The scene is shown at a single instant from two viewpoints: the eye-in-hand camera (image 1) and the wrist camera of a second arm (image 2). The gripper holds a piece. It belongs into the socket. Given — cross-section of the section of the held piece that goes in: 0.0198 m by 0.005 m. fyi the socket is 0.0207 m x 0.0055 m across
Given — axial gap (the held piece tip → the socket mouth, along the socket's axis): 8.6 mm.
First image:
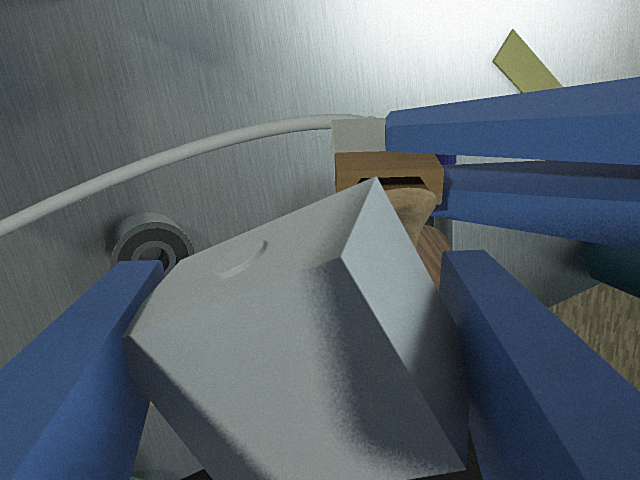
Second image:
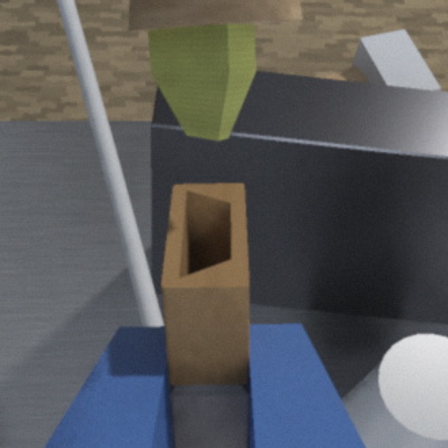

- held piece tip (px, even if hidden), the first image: [366, 202]
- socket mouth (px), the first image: [390, 188]
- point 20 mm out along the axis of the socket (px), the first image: [402, 227]
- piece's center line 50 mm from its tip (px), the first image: [302, 350]
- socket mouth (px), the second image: [207, 229]
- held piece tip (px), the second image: [209, 137]
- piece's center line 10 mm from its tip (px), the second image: [205, 43]
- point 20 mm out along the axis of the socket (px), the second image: [200, 50]
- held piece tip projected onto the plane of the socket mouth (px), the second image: [211, 205]
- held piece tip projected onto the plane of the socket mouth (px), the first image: [363, 187]
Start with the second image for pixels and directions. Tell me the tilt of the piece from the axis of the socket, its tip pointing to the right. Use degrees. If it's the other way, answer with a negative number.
0.7
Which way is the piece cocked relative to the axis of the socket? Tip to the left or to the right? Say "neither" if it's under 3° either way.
neither
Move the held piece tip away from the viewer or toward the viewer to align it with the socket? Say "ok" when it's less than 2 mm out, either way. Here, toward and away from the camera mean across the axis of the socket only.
toward
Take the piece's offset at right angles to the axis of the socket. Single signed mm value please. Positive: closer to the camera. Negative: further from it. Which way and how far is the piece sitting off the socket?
-6.1
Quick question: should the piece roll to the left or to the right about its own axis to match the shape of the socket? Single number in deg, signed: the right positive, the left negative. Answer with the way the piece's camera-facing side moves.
-28.4
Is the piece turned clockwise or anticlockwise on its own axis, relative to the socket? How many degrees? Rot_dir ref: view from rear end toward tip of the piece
anticlockwise, 28.4°
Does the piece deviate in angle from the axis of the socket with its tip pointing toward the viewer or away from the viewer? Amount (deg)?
toward, 15.7°
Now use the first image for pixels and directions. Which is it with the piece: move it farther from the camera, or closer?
Move it farther from the camera, 2.0 mm.
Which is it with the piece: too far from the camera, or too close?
Too close to the camera, 2.0 mm.
